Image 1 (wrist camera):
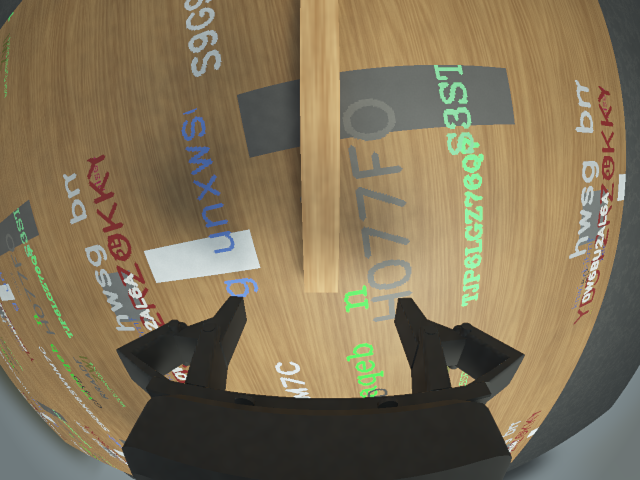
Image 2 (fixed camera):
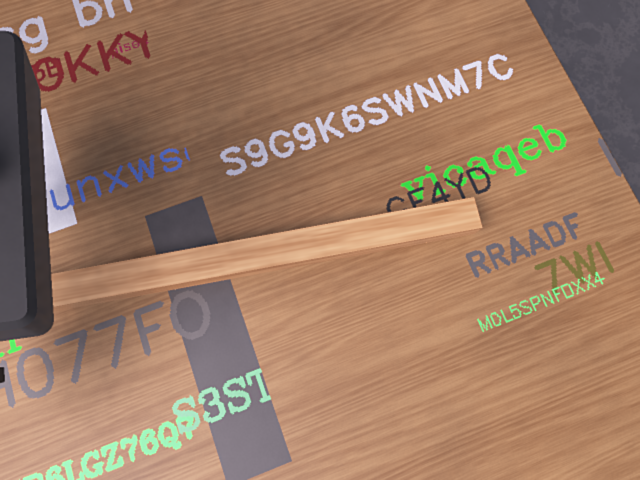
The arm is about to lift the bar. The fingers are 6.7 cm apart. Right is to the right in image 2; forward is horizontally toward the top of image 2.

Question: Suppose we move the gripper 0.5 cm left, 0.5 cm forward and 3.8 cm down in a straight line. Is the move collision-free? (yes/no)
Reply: no
